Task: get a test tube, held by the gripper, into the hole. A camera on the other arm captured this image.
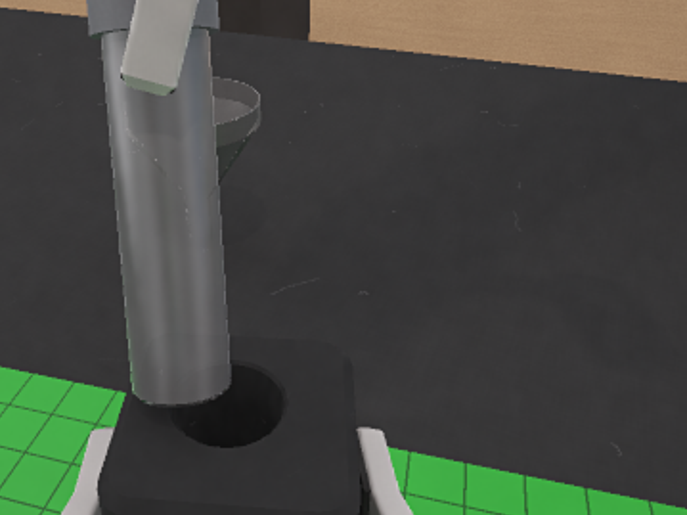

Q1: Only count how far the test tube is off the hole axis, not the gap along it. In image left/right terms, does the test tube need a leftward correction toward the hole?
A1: No
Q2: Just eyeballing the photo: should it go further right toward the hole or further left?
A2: It should go further right.
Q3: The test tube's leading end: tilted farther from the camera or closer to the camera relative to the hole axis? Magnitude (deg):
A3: 22 degrees closer
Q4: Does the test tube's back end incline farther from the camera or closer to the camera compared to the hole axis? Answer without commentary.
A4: farther
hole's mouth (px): [227, 400]
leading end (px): [182, 388]
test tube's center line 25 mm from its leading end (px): [172, 256]
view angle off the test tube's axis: 67 degrees
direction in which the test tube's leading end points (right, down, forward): [0.06, 0.98, 0.17]
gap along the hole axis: 0.44 cm
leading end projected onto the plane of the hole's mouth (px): [183, 405]
